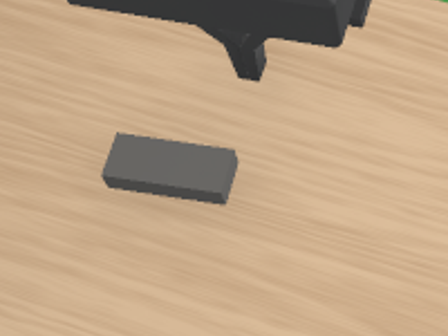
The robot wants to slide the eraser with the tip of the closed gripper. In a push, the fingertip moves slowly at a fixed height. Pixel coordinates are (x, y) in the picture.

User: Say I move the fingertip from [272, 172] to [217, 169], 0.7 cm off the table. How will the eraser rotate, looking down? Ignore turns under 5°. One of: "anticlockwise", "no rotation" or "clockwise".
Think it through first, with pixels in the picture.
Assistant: In the picture, it goes mostly left.
The center of mass is at [170, 168].
The push's line passes through the center of mass.
Pushing left, through the center of mass, slides it with almost no turn.
Answer: no rotation
